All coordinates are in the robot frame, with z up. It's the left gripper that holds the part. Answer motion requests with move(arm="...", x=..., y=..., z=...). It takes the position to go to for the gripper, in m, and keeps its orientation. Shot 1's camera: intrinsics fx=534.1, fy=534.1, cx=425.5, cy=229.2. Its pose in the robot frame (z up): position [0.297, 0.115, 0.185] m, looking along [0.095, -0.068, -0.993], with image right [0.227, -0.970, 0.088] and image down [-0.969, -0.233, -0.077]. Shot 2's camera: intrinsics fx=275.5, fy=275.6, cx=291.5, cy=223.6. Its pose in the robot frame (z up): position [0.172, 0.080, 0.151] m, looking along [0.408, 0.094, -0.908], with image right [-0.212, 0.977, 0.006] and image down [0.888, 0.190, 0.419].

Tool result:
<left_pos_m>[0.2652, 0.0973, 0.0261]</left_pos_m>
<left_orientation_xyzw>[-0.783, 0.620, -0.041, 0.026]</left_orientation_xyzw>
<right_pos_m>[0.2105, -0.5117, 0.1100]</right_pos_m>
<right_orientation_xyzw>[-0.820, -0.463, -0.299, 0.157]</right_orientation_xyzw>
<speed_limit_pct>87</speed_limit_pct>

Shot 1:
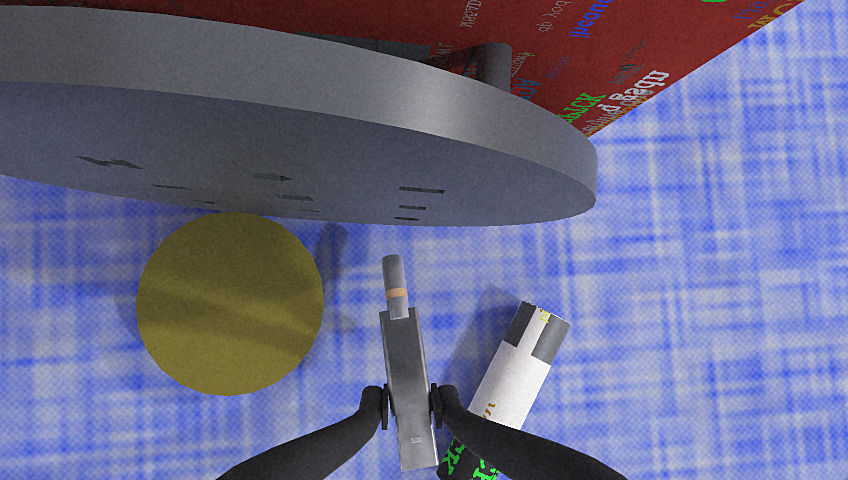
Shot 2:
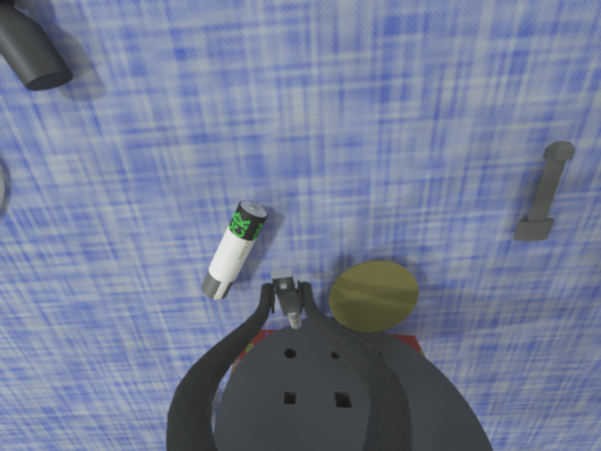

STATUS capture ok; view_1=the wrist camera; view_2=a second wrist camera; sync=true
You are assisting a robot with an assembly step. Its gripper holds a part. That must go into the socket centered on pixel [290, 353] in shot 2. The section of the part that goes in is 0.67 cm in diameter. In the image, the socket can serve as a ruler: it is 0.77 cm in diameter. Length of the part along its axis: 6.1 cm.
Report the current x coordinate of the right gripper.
0.2105 m
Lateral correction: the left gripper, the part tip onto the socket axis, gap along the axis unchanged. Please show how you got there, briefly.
Now at [0.2652, 0.0973, 0.0261]
Move by [0.0005, -0.0031, 0.0129]
x: 0.2652 + 0.0005 = 0.2657
y: 0.0973 - 0.0031 = 0.0942
z: 0.0261 + 0.0129 = 0.0390
Final answer: move(arm="left", x=0.2657, y=0.0942, z=0.0390)
